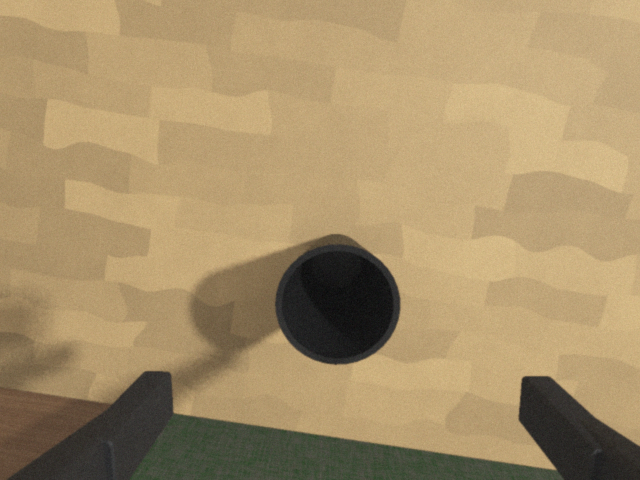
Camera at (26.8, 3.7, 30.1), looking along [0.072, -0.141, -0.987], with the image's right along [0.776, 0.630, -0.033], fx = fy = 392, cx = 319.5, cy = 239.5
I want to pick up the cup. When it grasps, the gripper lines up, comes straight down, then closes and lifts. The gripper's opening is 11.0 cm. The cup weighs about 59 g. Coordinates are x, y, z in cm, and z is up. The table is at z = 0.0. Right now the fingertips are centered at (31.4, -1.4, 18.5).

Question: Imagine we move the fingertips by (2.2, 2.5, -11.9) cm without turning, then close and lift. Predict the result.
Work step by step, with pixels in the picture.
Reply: Open fingertips: (303, 281) and (483, 282)
Their height above the table: 6.6 cm
Way in: a finger hits the cup at (281, 315).
Answer: A finger hits the cup on the way in.
